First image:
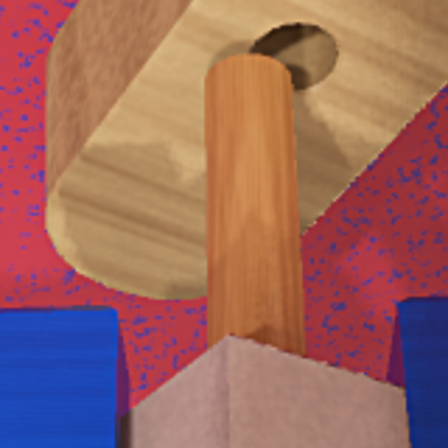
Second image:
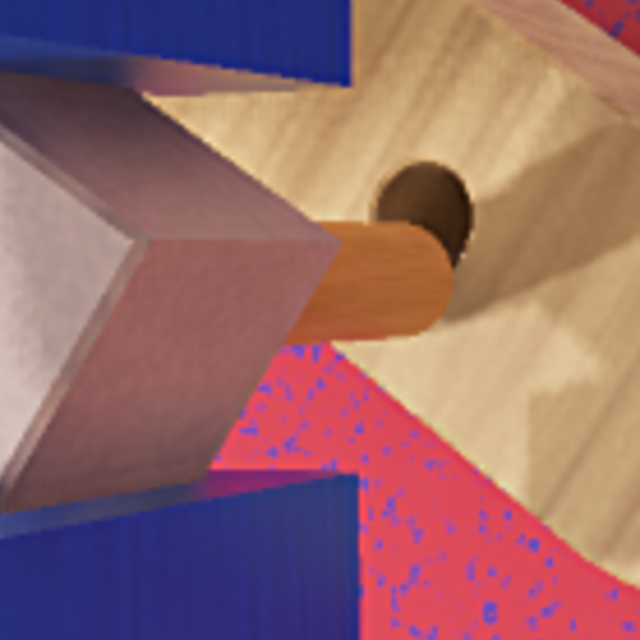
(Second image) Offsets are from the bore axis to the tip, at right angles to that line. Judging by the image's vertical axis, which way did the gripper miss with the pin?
Down
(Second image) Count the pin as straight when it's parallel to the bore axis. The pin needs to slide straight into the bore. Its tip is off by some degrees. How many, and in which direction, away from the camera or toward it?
9 degrees, away from the camera.
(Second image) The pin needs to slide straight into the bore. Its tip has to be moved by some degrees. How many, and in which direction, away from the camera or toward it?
9 degrees, toward the camera.
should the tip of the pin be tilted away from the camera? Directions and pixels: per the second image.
no
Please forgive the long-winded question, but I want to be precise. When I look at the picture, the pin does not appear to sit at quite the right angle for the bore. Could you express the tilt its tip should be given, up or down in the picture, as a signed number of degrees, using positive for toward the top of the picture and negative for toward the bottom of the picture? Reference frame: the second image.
-3°
